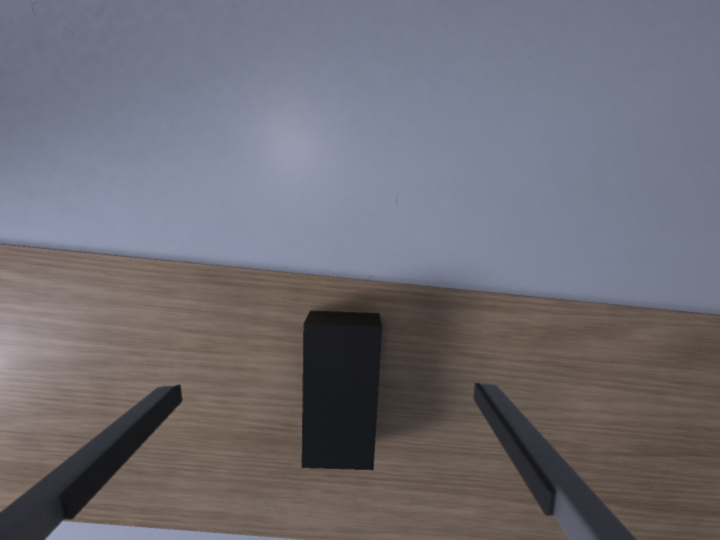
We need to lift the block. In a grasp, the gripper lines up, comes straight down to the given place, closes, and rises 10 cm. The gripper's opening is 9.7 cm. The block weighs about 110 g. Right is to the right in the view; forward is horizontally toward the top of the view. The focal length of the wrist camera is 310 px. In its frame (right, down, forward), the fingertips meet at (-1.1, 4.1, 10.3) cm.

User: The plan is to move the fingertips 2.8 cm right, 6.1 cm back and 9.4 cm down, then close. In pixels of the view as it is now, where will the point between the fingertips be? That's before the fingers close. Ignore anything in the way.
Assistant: (385, 394)

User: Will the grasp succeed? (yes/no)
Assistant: no

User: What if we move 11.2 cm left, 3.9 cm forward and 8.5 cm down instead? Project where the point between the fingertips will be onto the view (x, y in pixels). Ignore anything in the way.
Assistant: (146, 247)

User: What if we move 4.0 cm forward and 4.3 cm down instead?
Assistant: (335, 255)

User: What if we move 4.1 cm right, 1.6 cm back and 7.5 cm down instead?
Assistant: (411, 343)

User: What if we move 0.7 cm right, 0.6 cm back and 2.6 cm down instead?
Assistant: (351, 369)

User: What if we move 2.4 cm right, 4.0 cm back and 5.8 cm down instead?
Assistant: (383, 398)

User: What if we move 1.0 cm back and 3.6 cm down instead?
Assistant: (336, 366)

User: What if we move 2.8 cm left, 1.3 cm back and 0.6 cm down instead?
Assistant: (252, 414)

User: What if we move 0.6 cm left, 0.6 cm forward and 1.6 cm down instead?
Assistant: (316, 352)
